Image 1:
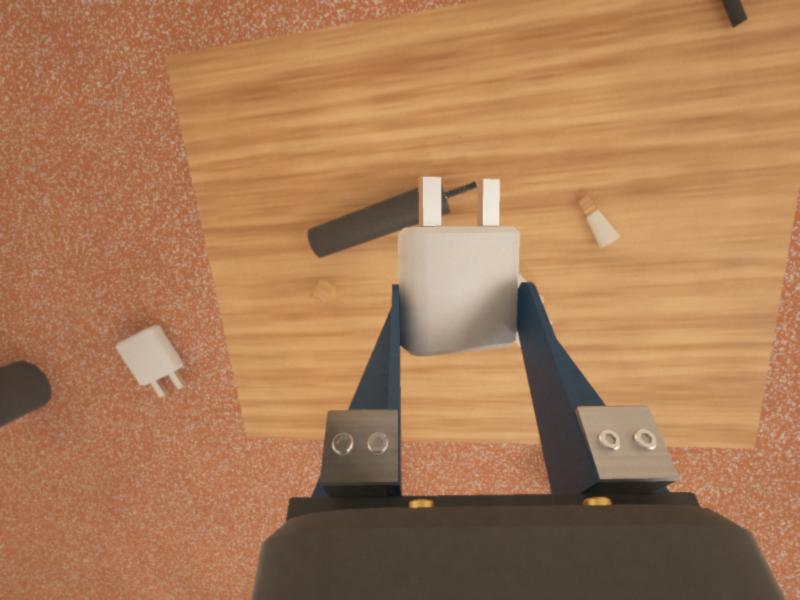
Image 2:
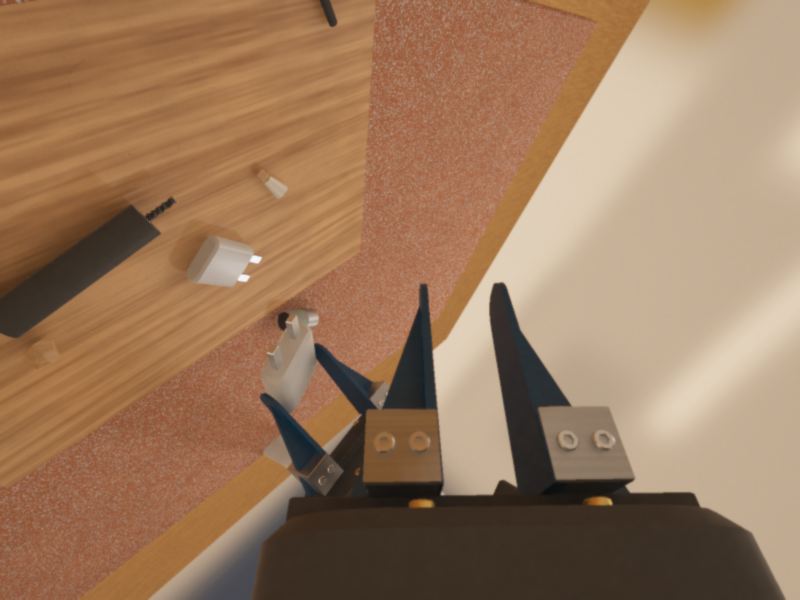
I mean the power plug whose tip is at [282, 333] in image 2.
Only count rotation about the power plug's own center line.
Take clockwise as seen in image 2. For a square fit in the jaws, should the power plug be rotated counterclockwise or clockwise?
Clockwise
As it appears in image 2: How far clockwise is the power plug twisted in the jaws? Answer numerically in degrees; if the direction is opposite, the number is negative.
-18
